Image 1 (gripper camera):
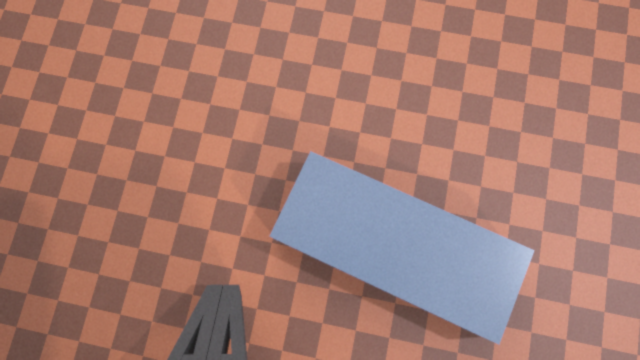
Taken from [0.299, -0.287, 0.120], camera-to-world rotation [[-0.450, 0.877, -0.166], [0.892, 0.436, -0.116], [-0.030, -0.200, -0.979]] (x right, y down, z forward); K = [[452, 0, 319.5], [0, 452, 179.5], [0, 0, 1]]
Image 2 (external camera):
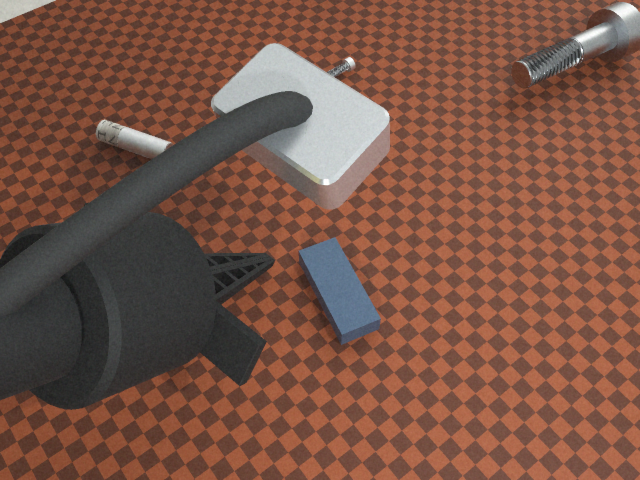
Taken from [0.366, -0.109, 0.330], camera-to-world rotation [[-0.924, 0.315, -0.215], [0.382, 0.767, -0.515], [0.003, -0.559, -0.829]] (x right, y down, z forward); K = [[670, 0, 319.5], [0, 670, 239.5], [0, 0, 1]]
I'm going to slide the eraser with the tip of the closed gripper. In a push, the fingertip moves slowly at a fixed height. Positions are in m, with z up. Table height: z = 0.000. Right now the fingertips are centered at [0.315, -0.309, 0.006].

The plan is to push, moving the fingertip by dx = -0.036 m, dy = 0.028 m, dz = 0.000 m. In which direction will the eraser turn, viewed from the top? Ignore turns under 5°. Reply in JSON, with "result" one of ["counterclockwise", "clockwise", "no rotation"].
{"result": "clockwise"}

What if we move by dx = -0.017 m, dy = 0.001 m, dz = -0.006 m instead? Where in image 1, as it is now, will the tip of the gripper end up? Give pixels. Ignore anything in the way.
[263, 232]

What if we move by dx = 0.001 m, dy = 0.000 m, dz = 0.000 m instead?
[223, 293]

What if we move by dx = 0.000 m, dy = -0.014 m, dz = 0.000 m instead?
[176, 264]

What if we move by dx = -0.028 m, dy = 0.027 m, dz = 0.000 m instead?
[371, 238]
